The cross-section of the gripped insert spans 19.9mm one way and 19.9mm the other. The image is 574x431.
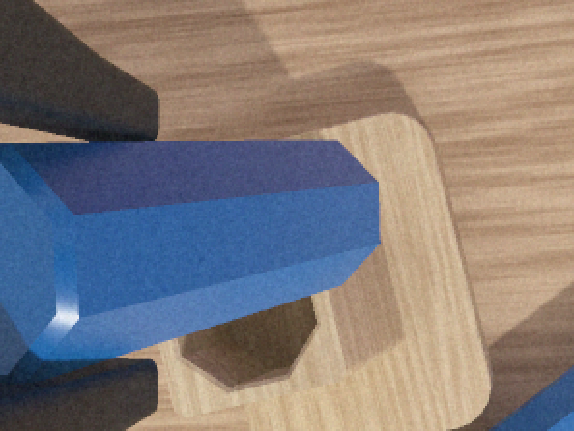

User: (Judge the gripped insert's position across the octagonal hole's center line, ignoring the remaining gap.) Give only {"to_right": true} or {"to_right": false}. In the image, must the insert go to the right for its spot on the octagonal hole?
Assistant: {"to_right": false}

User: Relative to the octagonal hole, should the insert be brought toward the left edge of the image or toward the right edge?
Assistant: It should be brought toward the left edge.

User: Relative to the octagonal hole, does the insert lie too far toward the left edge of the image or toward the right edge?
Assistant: It lies too far toward the right edge.

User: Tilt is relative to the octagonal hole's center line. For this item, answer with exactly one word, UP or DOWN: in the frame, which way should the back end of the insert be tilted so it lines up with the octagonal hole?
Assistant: UP

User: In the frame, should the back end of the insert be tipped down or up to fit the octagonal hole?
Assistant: up

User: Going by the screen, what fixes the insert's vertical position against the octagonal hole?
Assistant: Bring it lower

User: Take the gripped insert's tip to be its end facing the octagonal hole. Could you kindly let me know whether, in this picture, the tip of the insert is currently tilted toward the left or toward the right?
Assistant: The tip is tilted toward the right.
